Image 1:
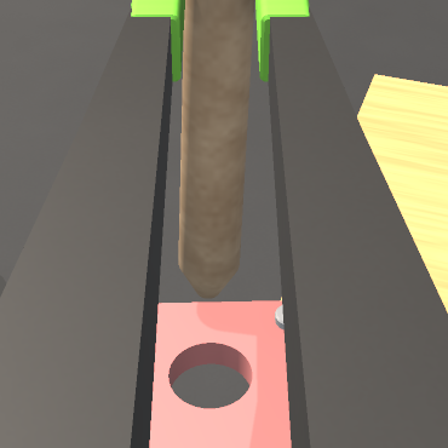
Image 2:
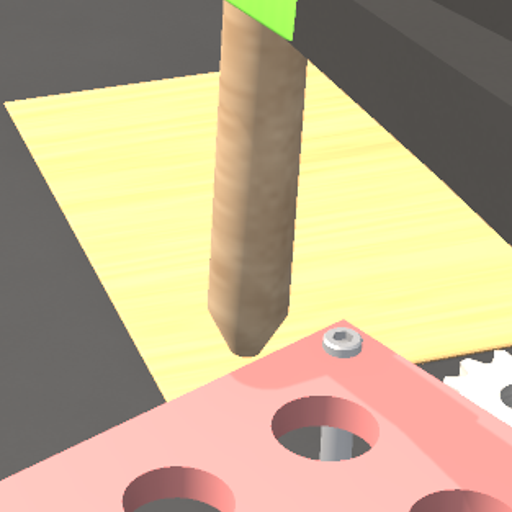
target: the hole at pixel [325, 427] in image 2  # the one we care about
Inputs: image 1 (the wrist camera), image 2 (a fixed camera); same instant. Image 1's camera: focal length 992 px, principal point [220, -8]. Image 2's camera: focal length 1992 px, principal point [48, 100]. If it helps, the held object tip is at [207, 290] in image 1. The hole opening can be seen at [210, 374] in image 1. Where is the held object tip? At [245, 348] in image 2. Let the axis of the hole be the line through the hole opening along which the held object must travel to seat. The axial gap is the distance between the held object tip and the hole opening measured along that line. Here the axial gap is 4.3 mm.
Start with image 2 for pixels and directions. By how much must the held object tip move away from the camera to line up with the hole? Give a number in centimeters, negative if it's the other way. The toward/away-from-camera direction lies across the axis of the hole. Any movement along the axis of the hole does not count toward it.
-1.3
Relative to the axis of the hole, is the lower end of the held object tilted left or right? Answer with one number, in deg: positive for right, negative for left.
-1
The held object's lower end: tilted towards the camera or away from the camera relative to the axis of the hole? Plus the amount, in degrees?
towards, 2°
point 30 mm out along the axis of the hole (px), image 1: [209, 249]
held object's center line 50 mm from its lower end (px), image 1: [216, 76]
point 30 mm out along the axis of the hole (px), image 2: [335, 253]
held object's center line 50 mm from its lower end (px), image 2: [264, 49]
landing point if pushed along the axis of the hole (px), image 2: [244, 372]
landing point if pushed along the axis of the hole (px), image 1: [208, 306]
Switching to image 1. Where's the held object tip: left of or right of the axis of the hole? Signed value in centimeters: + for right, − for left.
0.0
